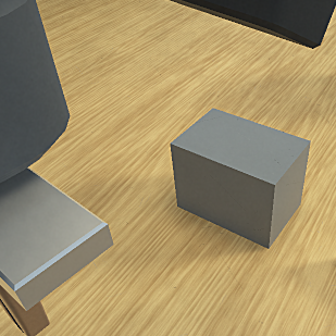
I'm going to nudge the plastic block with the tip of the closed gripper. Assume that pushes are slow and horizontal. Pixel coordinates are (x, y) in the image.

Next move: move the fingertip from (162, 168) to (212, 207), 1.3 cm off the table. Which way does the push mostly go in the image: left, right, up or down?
right

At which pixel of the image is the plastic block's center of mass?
(239, 175)

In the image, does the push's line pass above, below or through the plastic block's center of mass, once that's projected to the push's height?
Below it

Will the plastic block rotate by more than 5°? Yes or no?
Yes
